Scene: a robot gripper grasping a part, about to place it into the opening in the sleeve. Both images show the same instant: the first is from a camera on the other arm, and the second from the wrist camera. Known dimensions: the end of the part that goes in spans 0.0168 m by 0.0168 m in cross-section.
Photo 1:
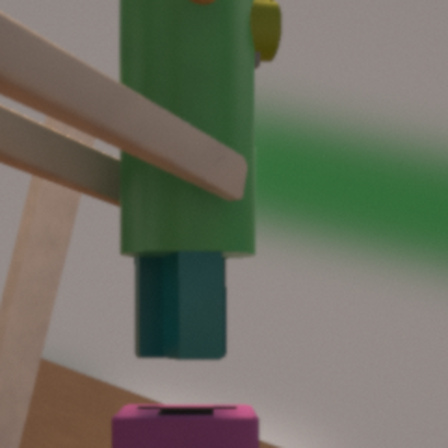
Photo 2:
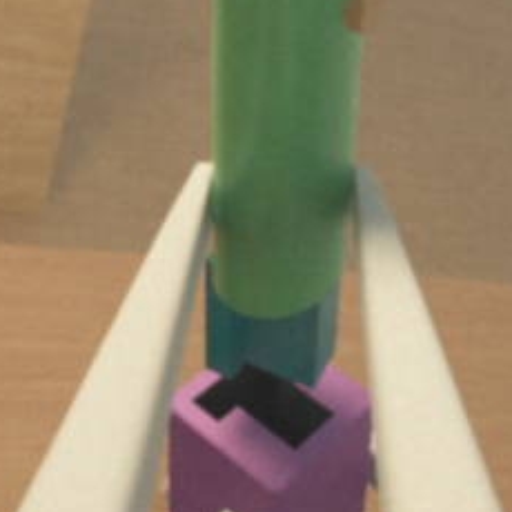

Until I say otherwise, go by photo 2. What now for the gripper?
Twist the part 16 deg clockwise, as seen from its tail end. Move the part 1 mm left. Then slide it straight in.

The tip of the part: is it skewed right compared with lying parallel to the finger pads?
No
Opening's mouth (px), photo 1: (186, 410)
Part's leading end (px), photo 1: (188, 358)
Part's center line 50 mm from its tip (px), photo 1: (187, 85)
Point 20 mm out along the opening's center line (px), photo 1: (186, 300)
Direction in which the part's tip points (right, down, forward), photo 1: [0.00, 1.00, -0.02]
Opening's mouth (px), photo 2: (271, 399)
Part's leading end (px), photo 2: (276, 354)
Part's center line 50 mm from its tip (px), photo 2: (287, 84)
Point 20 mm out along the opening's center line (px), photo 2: (275, 303)
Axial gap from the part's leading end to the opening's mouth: 9 mm
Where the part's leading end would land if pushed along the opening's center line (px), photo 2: (275, 398)
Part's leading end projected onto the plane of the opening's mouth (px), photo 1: (188, 410)
